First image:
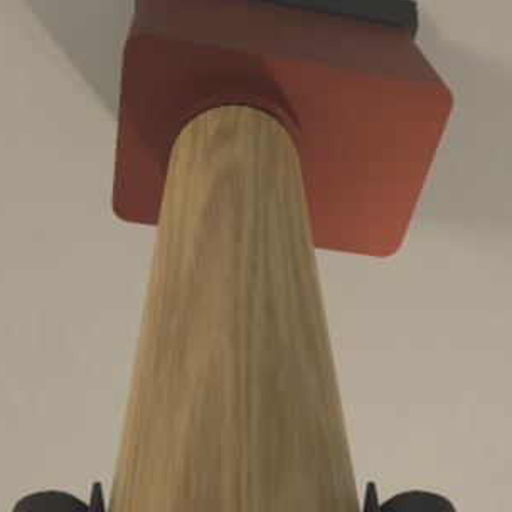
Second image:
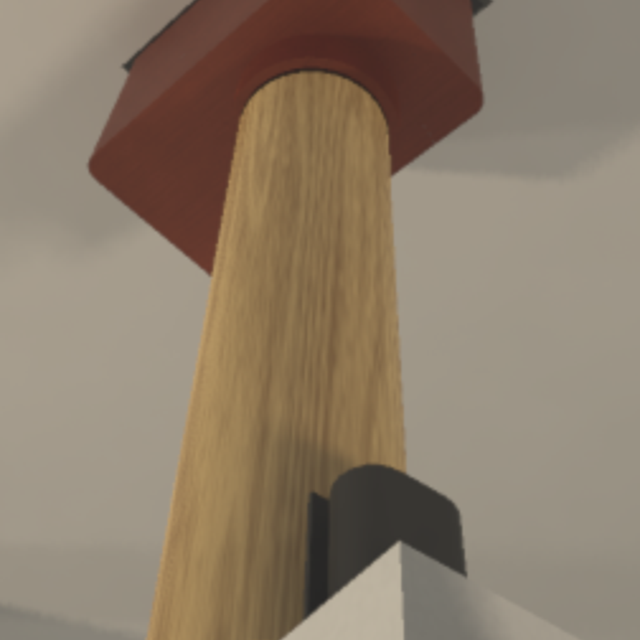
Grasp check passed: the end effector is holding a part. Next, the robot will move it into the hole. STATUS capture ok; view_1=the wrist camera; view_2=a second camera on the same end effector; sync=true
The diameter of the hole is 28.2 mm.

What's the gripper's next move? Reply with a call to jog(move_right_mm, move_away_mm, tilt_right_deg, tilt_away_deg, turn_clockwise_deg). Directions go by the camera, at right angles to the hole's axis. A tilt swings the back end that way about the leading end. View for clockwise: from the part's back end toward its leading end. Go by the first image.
jog(-0.1, 0.0, 1, 2, 0)
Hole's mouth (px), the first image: (233, 166)
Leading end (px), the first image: (234, 169)
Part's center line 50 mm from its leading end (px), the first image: (234, 297)
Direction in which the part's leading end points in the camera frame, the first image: [0.00, -0.61, 0.79]
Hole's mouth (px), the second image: (313, 133)
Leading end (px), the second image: (312, 138)
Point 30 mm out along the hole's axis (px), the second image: (301, 228)
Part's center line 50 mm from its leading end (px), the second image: (301, 315)
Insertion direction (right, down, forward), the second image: [0.10, -0.49, 0.87]
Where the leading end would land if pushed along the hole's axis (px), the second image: (313, 134)
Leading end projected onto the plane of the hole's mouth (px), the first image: (233, 166)

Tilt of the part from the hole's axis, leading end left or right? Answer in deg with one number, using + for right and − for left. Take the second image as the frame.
-2

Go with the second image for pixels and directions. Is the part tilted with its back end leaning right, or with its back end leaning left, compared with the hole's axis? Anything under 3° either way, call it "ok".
ok
